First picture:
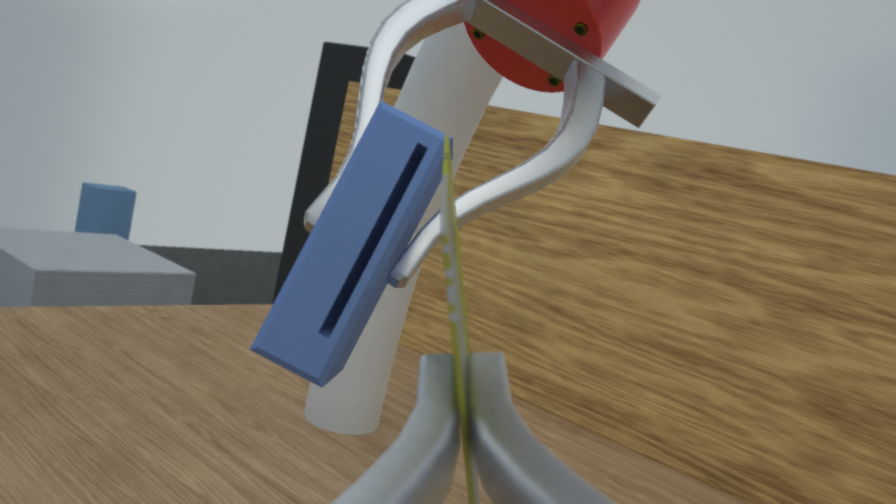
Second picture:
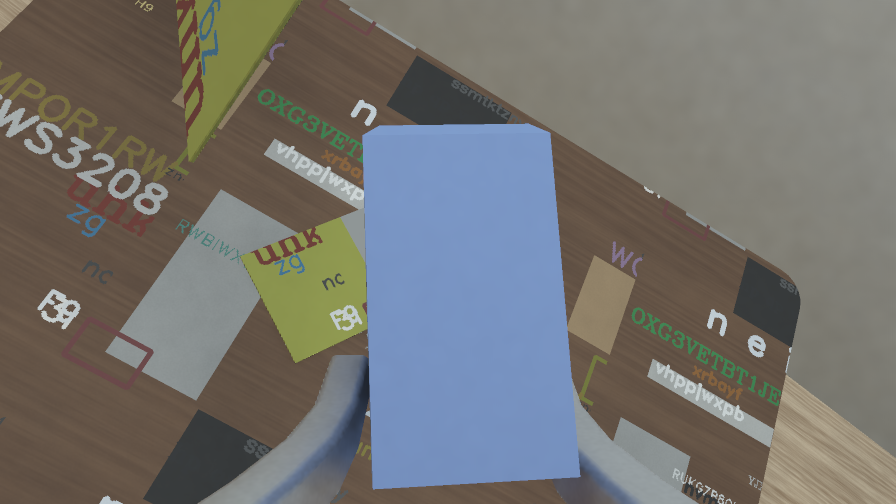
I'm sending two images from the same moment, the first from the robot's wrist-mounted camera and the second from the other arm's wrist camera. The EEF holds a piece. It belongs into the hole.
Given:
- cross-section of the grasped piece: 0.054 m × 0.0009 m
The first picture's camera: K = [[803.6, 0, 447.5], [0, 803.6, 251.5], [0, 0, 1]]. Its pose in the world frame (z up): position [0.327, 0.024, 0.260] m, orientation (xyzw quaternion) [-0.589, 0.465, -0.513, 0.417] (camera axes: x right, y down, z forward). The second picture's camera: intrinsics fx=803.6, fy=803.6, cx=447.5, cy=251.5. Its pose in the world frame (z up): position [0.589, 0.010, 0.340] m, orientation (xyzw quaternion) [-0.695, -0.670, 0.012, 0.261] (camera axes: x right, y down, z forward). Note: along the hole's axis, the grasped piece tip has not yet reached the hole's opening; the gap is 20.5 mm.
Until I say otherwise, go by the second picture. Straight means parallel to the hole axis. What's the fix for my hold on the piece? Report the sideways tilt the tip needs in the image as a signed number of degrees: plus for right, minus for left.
-7.4°
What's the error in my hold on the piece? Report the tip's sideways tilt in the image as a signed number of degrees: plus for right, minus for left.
7.4°
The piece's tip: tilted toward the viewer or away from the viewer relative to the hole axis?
toward
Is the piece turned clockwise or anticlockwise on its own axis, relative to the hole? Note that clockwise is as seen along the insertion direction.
anticlockwise
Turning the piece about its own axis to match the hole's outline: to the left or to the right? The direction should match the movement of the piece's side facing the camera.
left
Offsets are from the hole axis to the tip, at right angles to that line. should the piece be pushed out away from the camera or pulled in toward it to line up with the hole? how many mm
pushed out away from the camera, 6.8 mm
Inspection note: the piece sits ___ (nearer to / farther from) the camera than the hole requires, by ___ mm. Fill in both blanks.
Nearer to, 6.8 mm
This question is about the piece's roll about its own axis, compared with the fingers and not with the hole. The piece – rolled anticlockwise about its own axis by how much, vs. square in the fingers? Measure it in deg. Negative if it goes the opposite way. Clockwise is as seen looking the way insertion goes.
+3.5
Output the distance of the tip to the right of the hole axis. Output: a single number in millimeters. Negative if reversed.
-21.2
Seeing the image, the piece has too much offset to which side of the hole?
The left
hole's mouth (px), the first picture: [373, 240]
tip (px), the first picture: [458, 249]
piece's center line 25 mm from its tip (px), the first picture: [459, 281]
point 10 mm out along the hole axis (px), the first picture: [369, 238]
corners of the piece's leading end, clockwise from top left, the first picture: [445, 141], [449, 140], [469, 349], [466, 349]
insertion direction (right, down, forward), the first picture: [0.01, 0.02, 1.00]
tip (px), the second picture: [258, 61]
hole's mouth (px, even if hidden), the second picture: [402, 204]
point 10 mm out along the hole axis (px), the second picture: [399, 144]
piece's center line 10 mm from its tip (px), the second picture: [252, 13]
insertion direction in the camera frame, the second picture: [0.05, 0.97, -0.23]
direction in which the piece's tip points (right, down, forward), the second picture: [0.21, 0.86, -0.46]
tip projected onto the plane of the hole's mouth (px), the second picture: [258, 192]
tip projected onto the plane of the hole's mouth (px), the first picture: [457, 251]
